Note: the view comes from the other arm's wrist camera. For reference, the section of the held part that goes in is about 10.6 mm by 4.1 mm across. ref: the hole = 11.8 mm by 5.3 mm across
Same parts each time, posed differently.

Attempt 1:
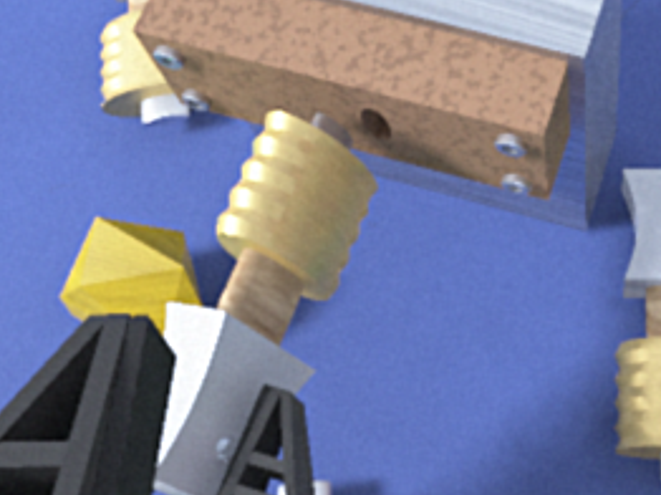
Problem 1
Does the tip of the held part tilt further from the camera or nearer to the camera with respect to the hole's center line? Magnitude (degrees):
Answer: further, 1°
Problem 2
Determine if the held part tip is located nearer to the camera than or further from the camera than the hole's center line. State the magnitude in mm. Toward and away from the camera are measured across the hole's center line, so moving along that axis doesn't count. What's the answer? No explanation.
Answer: further, 2.9 mm
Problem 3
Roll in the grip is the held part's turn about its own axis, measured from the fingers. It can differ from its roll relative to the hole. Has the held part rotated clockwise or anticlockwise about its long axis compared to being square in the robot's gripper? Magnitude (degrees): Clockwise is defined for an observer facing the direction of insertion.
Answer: anticlockwise, 18°
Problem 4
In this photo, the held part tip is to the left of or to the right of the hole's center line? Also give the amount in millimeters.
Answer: left, 6.2 mm

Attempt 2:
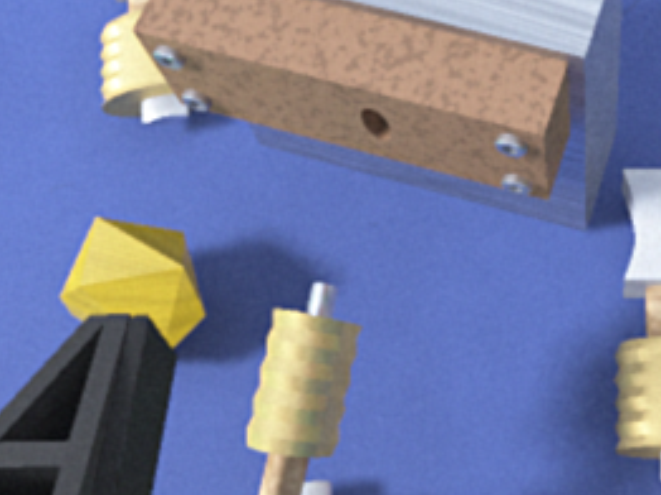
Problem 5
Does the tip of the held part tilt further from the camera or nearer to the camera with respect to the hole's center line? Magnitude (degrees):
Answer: nearer, 11°
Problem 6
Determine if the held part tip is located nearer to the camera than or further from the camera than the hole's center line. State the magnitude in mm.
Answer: further, 8.2 mm
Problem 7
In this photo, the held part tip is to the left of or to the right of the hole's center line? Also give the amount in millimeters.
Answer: right, 2.5 mm

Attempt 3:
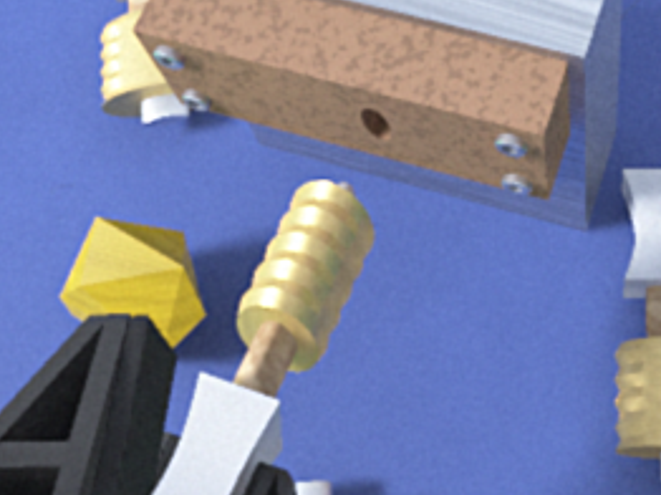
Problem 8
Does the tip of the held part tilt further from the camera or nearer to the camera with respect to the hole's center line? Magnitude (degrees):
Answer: further, 7°
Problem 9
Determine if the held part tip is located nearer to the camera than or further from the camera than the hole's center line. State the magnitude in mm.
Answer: nearer, 0.4 mm
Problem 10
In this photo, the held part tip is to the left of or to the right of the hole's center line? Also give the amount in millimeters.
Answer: left, 0.1 mm

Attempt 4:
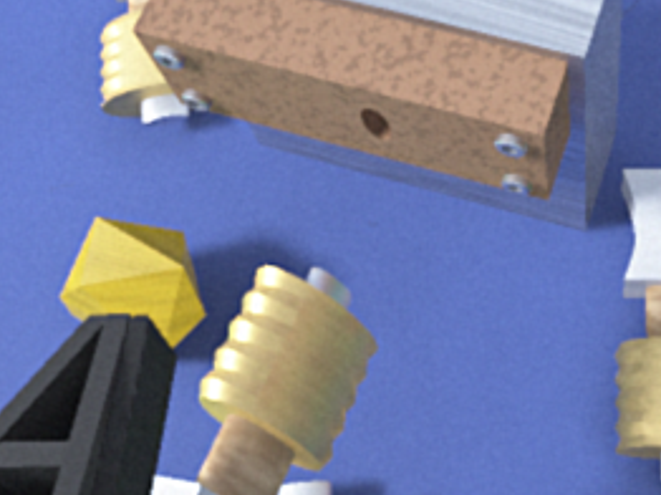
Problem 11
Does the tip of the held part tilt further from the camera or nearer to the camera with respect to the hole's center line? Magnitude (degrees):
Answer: further, 6°
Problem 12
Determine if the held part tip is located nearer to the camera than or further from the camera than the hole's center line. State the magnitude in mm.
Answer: further, 4.1 mm
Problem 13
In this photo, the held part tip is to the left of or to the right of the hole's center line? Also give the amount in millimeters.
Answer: right, 3.3 mm

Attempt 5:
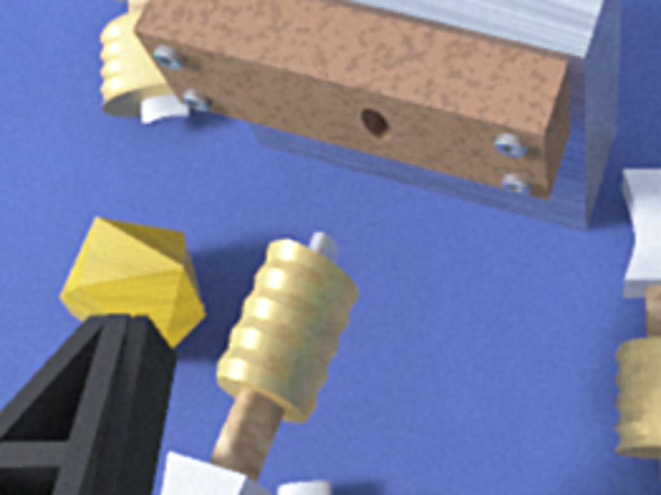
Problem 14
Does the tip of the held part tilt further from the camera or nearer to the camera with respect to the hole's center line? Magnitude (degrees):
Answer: 0°
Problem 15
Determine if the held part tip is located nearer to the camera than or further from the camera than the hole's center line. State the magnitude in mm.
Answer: 0.0 mm
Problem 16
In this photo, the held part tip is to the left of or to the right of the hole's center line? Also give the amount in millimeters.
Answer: 0.0 mm

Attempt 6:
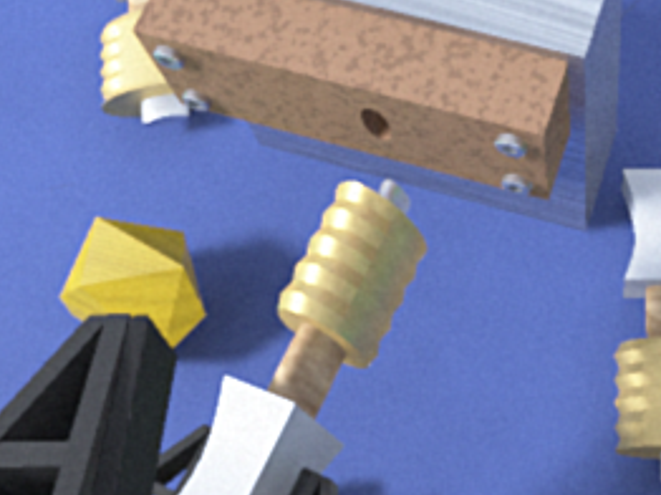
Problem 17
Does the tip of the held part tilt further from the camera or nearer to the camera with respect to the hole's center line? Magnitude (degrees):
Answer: nearer, 2°
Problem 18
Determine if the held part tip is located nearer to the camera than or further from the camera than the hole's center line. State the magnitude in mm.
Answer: nearer, 3.5 mm
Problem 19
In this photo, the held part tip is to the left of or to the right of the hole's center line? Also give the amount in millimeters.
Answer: right, 7.7 mm

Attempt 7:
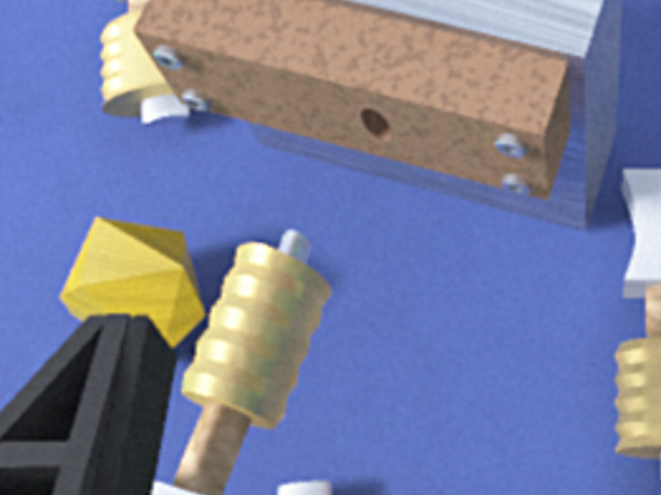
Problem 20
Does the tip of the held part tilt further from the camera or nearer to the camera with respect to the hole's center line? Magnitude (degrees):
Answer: nearer, 3°
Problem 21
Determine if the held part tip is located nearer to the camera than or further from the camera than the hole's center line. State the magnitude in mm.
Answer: nearer, 10.8 mm
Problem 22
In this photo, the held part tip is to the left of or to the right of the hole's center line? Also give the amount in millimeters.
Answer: left, 4.3 mm

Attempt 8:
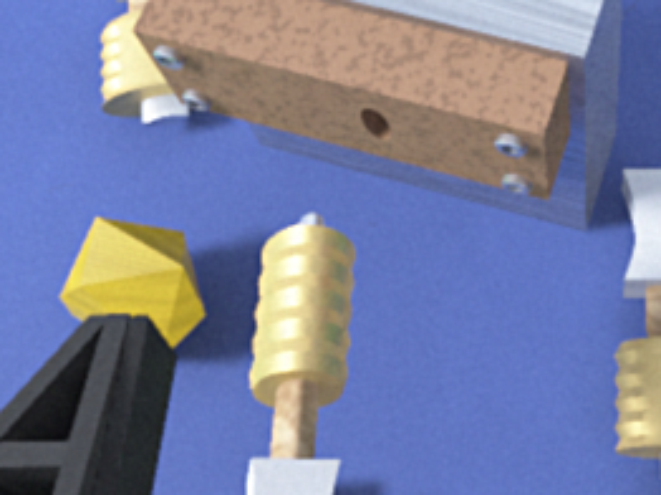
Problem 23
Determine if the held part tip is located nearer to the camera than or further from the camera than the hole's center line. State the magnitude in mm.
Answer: nearer, 3.8 mm
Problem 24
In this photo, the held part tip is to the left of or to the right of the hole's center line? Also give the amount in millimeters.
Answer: left, 3.5 mm
